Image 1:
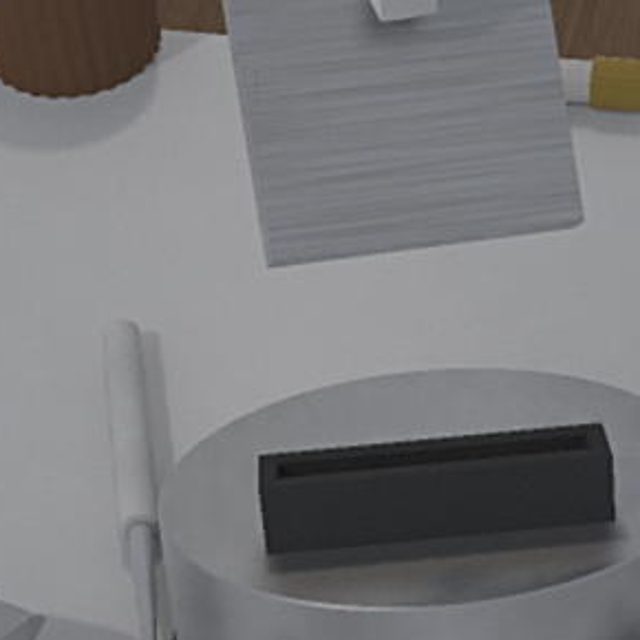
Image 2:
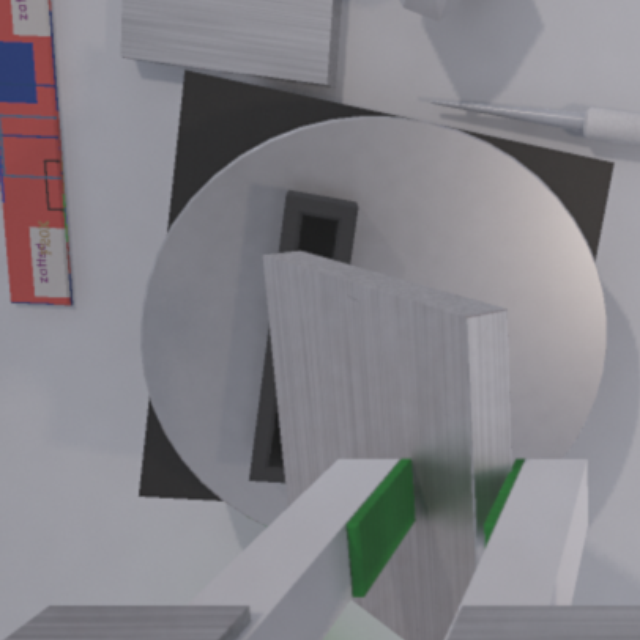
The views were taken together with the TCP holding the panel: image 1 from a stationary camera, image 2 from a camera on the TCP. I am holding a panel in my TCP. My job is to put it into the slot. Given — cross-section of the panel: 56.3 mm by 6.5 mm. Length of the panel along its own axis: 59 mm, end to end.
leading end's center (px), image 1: (427, 245)
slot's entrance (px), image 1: (433, 453)
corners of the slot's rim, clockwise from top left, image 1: (277, 460), (585, 430), (590, 447), (277, 477)
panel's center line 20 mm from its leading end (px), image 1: (408, 131)
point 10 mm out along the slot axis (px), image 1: (429, 403)
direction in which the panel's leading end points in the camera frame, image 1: [0.16, 0.99, 0.03]
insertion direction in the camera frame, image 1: [0.07, 0.88, 0.47]
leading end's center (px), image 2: (296, 408)
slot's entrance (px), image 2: (302, 346)
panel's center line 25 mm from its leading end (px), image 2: (367, 445)
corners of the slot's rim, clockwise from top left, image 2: (302, 214), (338, 220), (303, 470), (268, 467)
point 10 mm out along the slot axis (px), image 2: (301, 357)
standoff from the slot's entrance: 39.8 mm
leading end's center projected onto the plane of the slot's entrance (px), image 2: (302, 355)
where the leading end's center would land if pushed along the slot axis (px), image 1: (444, 452)

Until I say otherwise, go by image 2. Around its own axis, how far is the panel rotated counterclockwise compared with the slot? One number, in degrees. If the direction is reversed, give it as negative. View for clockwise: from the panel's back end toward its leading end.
+12

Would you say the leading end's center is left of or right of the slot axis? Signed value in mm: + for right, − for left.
-0.3

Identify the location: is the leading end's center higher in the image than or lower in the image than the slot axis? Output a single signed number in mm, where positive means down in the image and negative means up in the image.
+1.9

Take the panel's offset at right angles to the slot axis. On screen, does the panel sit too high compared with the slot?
No

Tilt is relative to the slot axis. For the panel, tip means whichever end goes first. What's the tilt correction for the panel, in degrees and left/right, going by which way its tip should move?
27° right
